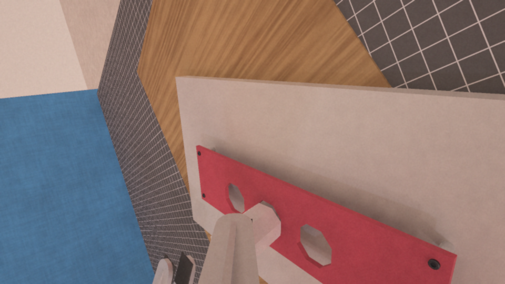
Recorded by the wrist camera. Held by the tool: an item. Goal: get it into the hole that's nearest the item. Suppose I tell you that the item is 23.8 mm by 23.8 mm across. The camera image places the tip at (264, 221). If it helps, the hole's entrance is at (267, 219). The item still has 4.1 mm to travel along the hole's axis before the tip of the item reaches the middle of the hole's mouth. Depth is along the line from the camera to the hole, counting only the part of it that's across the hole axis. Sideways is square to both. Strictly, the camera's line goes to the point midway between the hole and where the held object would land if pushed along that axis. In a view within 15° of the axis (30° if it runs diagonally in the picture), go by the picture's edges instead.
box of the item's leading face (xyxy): [250, 203, 280, 239]
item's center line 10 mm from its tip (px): (255, 229)
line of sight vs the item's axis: 49 deg
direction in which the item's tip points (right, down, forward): [0.63, -0.28, 0.73]
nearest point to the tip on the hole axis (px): (263, 221)
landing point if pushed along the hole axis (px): (269, 219)
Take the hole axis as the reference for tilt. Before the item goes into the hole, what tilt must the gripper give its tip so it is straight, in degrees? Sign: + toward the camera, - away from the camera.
+9°
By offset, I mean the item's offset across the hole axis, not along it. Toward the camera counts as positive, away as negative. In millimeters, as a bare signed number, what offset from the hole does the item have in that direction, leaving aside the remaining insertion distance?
1.8
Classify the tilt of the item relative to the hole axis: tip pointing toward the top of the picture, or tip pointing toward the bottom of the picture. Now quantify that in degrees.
up, 8 deg
